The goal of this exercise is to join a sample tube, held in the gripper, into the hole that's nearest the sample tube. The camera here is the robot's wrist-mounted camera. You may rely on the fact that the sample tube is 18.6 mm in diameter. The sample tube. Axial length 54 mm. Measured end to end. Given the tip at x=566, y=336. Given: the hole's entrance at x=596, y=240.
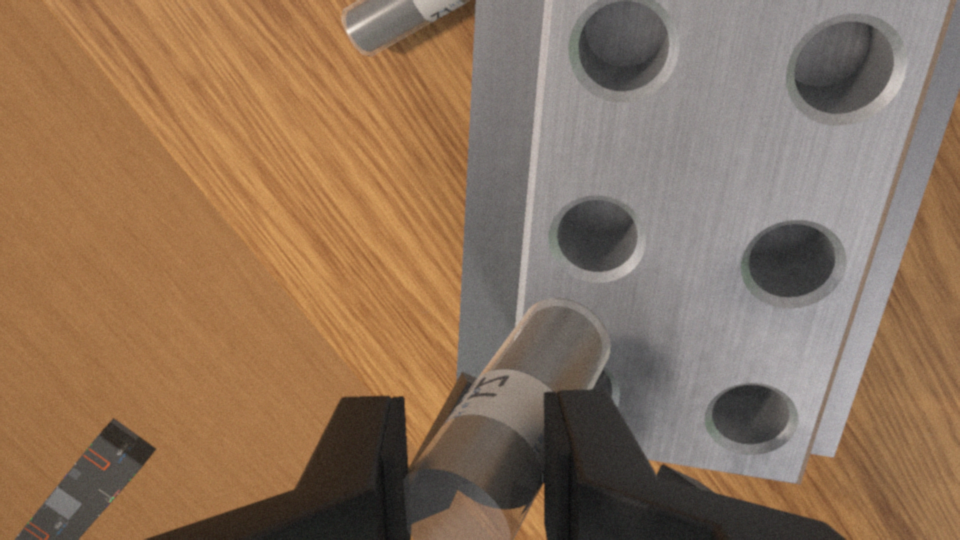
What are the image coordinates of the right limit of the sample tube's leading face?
x=606, y=348
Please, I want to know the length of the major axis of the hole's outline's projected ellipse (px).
81 px
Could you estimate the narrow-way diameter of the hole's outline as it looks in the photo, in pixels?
72 px
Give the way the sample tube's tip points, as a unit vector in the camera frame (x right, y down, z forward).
[0.40, -0.44, 0.81]
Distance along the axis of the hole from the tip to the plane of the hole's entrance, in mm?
44.5 mm
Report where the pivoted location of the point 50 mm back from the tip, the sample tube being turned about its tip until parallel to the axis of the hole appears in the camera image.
x=537, y=518
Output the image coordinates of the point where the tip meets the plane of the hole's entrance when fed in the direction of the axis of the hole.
x=581, y=240
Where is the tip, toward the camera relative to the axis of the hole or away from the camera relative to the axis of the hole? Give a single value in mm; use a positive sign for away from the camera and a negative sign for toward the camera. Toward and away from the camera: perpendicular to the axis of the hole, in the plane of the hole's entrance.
0.5
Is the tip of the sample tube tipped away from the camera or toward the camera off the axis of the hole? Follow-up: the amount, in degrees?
Toward, 1°
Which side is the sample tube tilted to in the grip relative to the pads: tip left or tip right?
Right
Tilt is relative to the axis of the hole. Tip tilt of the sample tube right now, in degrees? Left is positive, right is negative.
-13°
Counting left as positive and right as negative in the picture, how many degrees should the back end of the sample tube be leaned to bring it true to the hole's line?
-13°
